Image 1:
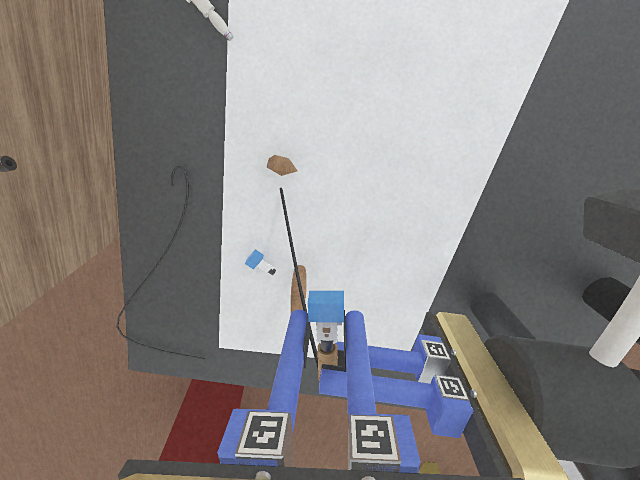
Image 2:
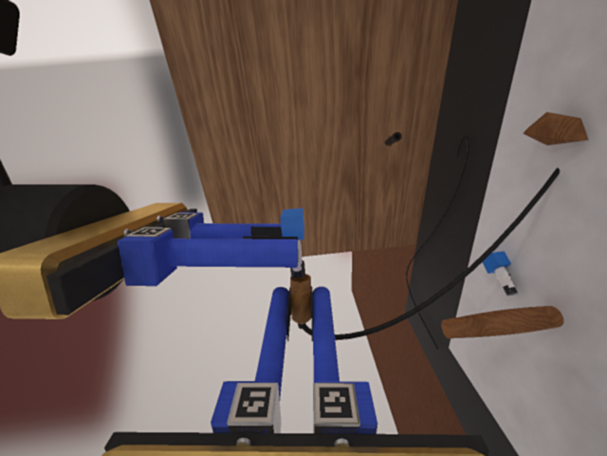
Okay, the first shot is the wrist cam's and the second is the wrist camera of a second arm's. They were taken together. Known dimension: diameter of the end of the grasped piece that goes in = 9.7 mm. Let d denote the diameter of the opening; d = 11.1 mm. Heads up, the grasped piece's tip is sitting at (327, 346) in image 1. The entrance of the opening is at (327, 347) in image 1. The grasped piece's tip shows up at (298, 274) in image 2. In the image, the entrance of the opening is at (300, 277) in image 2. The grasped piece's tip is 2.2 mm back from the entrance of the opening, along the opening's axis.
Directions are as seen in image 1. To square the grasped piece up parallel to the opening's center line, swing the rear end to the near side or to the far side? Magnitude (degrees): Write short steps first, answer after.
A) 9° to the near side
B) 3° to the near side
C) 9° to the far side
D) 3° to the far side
If it were straight, the grasped piece would be seen about 46° from end-on
It's seen about 43° from end-on
Its rear end leans 46 - 43 = 3° to the near side, so its tip points to the far side
So: D
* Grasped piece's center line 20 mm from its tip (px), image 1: (326, 323)
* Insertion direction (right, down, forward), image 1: [0.03, 0.92, 0.40]
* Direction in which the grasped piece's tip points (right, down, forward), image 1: [0.03, 0.89, 0.45]
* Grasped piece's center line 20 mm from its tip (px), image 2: (295, 245)
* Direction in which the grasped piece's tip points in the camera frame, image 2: [0.08, 0.96, 0.26]
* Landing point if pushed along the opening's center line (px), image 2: (298, 277)
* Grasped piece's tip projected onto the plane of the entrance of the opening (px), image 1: (327, 348)
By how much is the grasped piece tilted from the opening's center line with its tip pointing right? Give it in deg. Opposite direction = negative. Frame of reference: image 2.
4
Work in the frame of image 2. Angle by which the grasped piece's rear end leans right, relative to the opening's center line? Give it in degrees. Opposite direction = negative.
-4
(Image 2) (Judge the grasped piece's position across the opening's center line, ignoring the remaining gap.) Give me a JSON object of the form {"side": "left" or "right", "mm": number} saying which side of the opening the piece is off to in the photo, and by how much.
{"side": "left", "mm": 1.4}
